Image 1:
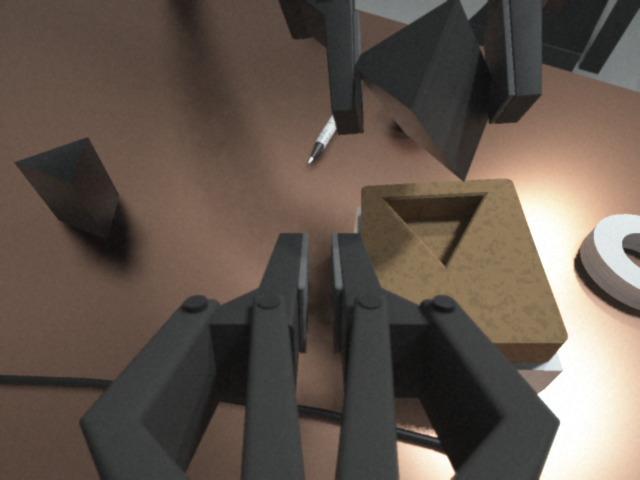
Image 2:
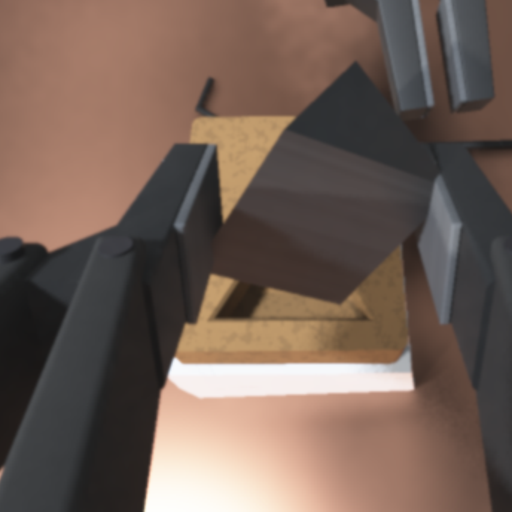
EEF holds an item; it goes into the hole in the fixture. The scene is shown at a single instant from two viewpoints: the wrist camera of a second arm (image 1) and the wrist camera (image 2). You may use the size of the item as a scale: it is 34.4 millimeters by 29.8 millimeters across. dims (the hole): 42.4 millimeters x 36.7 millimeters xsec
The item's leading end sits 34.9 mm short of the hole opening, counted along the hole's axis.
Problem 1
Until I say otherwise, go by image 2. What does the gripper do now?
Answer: Tilt the item's rear end 30° left and 10° closer to the camera, pivoting on its leading end. Move the item 4.3 mm right and 6.6 mm farther from the camera. Then push it straight in.
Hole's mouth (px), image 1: (437, 217)
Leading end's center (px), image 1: (453, 135)
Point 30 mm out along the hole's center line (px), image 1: (445, 160)
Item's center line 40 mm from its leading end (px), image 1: (404, 60)
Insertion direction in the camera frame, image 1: [0.14, 0.62, 0.77]
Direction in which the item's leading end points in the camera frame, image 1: [0.60, 0.33, 0.73]
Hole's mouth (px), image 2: (291, 274)
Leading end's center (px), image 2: (270, 250)
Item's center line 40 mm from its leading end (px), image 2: (362, 129)
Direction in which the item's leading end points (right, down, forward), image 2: [-0.47, 0.65, 0.59]
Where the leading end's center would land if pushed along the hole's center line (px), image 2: (279, 299)
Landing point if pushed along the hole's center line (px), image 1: (442, 204)
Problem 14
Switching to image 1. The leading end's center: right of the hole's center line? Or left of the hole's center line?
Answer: Right
